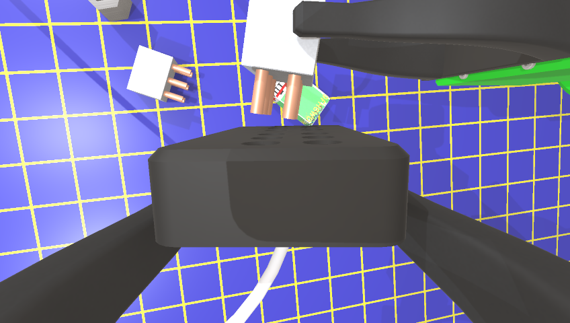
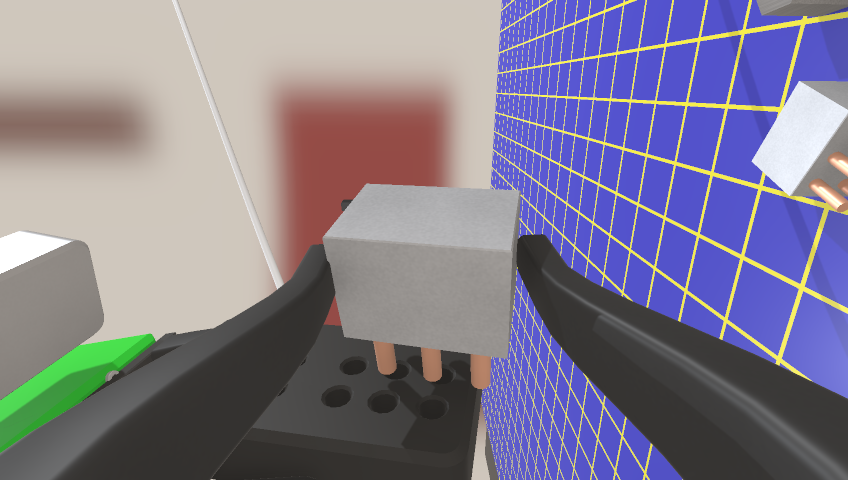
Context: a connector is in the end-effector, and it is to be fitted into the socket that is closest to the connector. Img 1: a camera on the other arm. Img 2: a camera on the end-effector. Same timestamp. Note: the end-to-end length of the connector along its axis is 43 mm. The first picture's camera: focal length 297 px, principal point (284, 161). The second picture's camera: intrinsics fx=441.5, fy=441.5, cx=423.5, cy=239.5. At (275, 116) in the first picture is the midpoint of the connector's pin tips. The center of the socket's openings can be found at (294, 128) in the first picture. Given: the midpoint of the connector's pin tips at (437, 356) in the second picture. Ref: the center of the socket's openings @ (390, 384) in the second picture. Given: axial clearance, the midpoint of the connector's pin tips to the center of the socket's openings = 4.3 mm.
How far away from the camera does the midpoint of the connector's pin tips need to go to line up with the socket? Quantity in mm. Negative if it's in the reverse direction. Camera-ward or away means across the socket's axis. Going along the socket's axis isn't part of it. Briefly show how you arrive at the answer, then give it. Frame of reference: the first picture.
The first picture: leading end at (275, 116), socket at (294, 128)
The second picture: leading end at (437, 356), socket at (390, 384)
Let g be the gap along the axis, d the offset away from the first picture's camera, and s the offset to the right in the first picture
s ≈ -7.1 mm
In the first picture it looks 4.9 mm out along the axis: 1.0 g + 0.05 d = 4.9
In the second picture it looks 13.0 mm across the axis (right is positive): 0.96 d - 0.29 s = 13.0
Solving: g = 4.3 mm, d = 11.4 mm
Answer: -11.4
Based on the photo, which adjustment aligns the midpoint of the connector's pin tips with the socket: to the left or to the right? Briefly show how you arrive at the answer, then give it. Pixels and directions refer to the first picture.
Leading end at (275, 116), socket at (294, 128)
Gap along the axis ≈ 4.3 mm
Pushed straight in, it lands at (276, 126)
Its miss has a component of 17.9 px to the left
Scale that way ≈ 2.53 px/mm
Offset = 17.9 / 2.53 = 7.1 mm
Answer: Right
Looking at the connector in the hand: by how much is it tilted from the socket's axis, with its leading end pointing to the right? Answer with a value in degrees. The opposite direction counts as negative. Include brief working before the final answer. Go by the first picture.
Leading end at (275, 116)
30 mm back along its center line: (287, 40)
If it were straight, that would be at (274, 39)
The difference has a component of 13.3 px to the right
At about 2.53 px/mm, that's 13.3 / 2.53 = 5.3 mm
Its rear end leans asin(5.3 / 30) = 10° that way, so its leading end points to the left
Answer: -10
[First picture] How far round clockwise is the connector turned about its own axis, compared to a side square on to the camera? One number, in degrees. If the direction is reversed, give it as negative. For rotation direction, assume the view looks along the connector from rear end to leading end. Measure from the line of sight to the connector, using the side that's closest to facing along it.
7
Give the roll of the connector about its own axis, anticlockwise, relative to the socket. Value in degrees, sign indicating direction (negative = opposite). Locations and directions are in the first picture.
-3
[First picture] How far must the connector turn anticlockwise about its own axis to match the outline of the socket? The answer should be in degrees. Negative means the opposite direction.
3
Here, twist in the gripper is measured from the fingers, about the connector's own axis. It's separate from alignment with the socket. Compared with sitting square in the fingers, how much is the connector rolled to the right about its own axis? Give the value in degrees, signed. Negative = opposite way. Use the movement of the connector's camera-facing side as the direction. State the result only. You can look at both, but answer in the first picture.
-15
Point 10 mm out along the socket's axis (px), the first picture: (293, 100)
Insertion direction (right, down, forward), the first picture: [0.02, 0.99, 0.16]
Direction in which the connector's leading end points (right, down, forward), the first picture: [-0.16, 0.98, 0.16]
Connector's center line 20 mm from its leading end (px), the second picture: (433, 297)
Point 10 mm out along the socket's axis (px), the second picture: (387, 352)
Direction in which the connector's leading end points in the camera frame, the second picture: [0.07, 0.85, 0.53]
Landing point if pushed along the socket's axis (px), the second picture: (438, 369)
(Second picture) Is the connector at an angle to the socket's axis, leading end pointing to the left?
No
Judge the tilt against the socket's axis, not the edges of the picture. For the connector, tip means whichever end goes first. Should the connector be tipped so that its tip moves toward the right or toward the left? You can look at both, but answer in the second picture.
Its tip should move toward the left.
